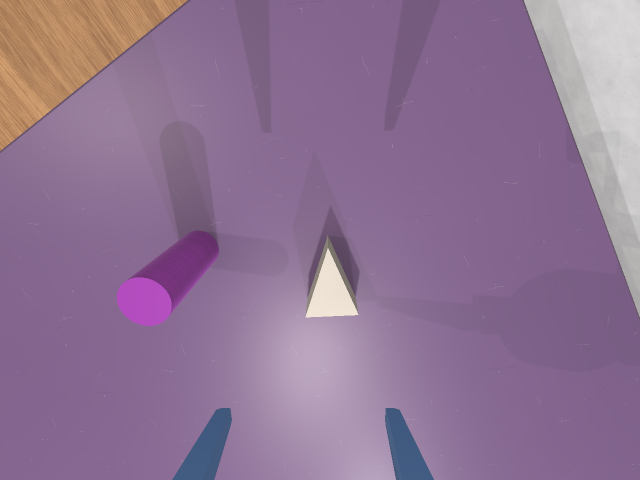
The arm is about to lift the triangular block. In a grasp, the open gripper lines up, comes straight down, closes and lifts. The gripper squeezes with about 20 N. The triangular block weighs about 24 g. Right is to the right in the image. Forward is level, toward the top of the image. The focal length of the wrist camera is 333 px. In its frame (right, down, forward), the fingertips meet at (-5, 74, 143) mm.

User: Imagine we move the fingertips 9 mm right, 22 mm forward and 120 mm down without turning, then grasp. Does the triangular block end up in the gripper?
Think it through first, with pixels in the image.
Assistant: Open fingertips: (283, 260) and (372, 259)
Their height above the table: 5 mm
Way in: clear.
The fingers overlap it by 22 mm from their tips.
Width at the pads: 16 mm
Once gripped, the pads press on it about 20° from head-on.
Weight: about 24 g
Center of mass: (330, 285), 17 mm horizontally from the middle of where it's gripped
The pads can hold that.
Answer: Yes

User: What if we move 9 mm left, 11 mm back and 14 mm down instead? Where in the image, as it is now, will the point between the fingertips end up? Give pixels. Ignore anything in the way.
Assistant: (290, 408)

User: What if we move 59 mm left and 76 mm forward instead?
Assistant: (139, 244)

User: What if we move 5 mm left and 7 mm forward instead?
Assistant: (294, 400)

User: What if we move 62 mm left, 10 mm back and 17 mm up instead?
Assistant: (147, 467)

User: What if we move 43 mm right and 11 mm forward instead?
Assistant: (410, 394)

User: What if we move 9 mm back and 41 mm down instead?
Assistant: (311, 366)

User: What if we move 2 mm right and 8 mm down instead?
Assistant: (313, 400)
